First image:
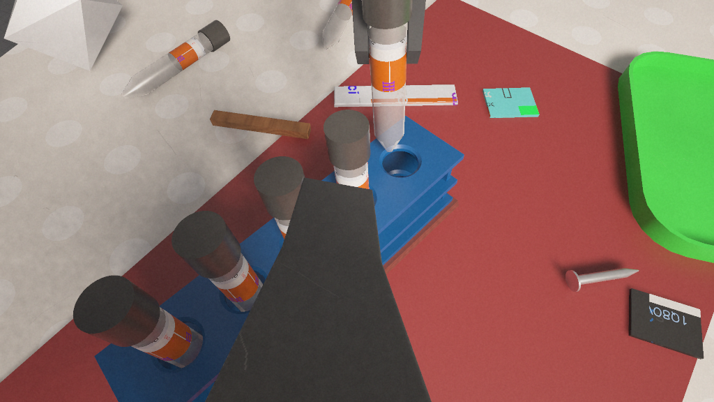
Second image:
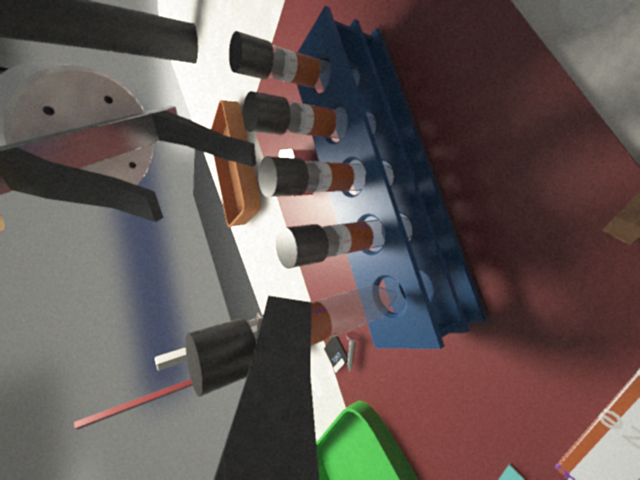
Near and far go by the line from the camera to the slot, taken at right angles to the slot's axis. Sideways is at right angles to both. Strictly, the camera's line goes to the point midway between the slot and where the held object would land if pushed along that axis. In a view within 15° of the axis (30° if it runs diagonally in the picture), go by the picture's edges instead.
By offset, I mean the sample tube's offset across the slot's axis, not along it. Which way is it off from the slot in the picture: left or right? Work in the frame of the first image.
Left

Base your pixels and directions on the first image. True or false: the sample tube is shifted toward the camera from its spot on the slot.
False

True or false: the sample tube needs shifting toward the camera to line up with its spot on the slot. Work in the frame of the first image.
True
